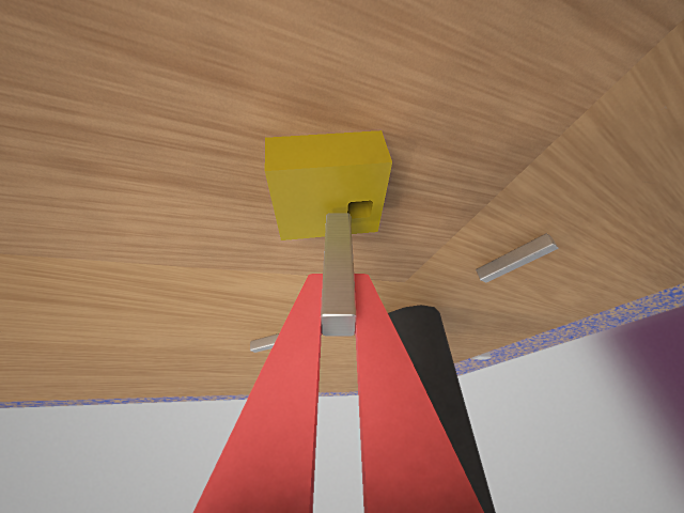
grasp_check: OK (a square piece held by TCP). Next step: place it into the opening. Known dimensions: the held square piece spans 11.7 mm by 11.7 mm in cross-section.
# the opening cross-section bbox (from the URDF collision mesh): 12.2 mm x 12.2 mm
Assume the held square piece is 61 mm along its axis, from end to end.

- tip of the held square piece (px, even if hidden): (338, 222)
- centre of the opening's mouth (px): (359, 209)
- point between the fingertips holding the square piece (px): (338, 277)
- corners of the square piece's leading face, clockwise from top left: (327, 213), (349, 213), (349, 231), (327, 231)
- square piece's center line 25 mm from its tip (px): (338, 256)
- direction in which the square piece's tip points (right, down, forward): [0.00, -0.64, 0.76]
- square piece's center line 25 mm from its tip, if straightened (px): (345, 266)
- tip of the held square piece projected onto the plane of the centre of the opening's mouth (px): (337, 214)
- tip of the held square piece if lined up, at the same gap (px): (361, 218)
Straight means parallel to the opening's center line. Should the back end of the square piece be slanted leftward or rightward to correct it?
It should be slanted rightward.
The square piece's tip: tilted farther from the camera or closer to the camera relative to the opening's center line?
farther
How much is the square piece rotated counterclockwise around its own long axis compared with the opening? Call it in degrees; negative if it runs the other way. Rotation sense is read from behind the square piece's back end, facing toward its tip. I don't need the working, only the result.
0
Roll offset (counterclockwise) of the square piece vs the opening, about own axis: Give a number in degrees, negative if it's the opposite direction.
0
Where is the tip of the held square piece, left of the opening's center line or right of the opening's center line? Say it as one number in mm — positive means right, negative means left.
-11.4
